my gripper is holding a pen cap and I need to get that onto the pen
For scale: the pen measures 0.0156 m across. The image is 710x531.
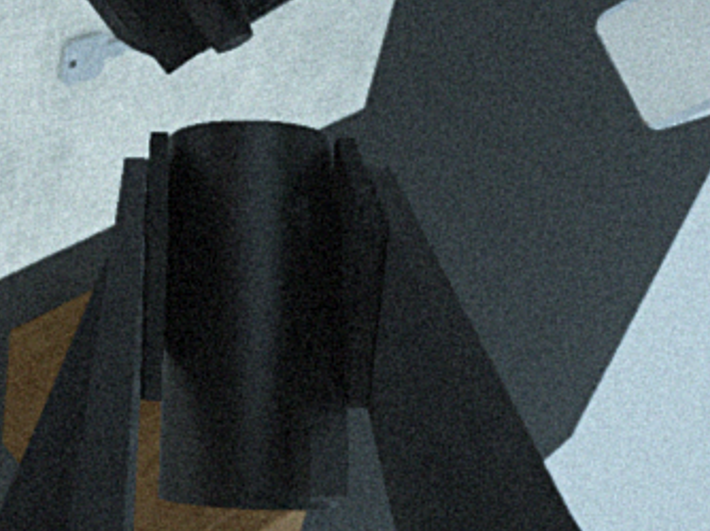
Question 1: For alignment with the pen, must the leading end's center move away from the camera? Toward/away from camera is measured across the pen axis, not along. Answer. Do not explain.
no

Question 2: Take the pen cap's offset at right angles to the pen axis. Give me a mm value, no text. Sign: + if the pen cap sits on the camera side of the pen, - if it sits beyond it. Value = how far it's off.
-10

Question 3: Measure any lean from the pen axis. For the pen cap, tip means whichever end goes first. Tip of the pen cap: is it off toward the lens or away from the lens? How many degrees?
Away from the lens, 6.0°

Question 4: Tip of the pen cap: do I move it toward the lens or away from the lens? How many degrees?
Toward the lens, 6.0°

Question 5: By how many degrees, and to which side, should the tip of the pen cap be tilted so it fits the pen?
26.2° to the left

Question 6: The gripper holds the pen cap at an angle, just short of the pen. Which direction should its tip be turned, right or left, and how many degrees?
Left, 26.2 degrees

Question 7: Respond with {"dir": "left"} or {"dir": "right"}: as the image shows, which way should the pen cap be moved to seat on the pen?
{"dir": "right"}

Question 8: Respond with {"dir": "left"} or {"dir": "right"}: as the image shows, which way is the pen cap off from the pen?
{"dir": "left"}

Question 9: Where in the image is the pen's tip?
[234, 43]

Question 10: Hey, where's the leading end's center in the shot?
[249, 138]

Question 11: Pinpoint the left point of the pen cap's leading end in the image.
[170, 139]

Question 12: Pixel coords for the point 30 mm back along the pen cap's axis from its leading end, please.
[247, 403]

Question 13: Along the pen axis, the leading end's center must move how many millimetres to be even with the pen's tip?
9 mm

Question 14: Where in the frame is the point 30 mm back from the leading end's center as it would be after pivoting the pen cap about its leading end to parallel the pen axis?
[369, 378]

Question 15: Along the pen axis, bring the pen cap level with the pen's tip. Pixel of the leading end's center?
[217, 74]
